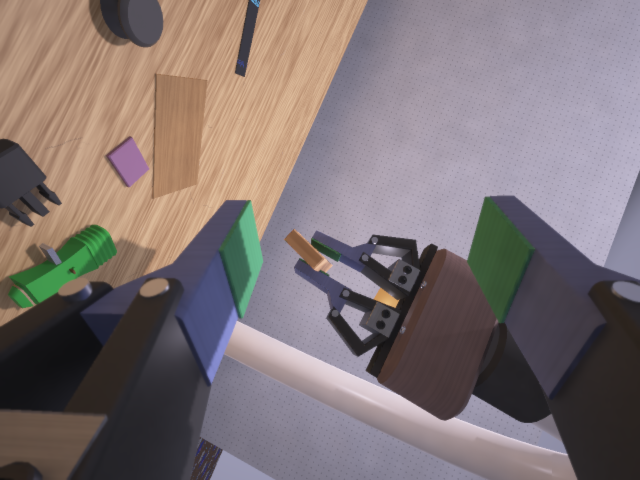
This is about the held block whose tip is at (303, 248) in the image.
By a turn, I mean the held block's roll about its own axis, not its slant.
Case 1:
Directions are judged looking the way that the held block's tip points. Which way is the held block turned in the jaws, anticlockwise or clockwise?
Anticlockwise

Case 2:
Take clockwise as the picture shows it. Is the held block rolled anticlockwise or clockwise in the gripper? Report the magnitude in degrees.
Clockwise, 16°

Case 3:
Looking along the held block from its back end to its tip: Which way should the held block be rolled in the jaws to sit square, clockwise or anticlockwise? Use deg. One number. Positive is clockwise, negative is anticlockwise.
16

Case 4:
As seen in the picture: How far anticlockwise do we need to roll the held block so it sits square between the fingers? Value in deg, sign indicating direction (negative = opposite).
16
